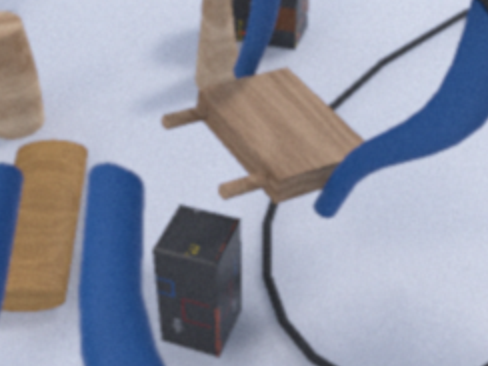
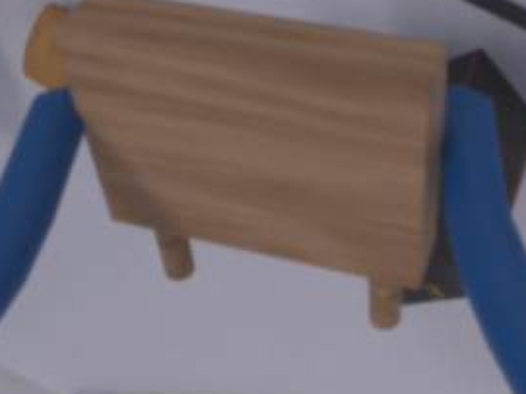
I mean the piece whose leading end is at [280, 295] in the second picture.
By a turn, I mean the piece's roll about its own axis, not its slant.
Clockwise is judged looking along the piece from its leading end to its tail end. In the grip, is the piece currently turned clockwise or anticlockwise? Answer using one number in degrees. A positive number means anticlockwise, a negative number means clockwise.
+16
